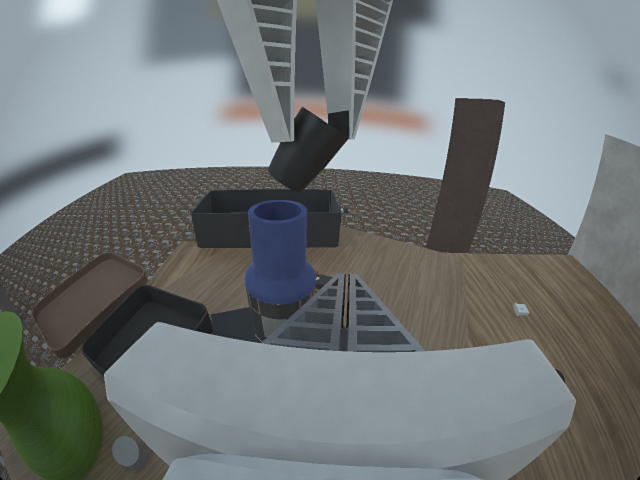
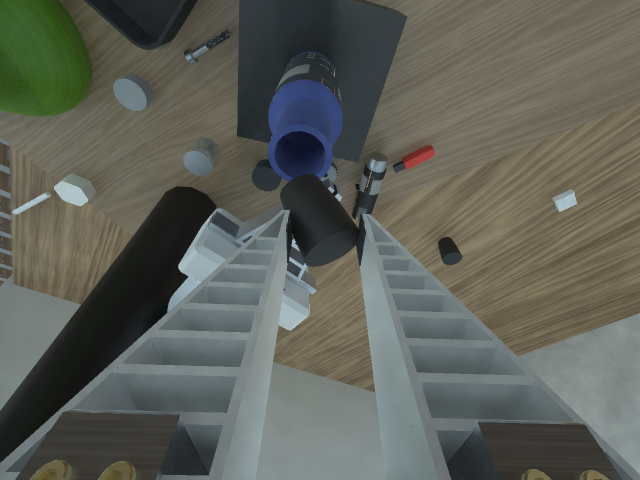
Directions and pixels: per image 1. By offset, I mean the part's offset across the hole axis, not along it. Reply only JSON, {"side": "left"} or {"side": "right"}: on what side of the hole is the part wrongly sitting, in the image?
{"side": "right"}
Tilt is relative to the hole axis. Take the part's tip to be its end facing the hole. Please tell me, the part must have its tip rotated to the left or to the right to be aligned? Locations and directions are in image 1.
To the right.
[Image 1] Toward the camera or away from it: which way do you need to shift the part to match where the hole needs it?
Away
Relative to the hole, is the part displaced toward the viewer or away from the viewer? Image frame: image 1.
Toward the viewer
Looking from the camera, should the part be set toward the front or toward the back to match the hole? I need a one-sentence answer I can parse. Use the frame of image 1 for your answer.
It should be set toward the back.
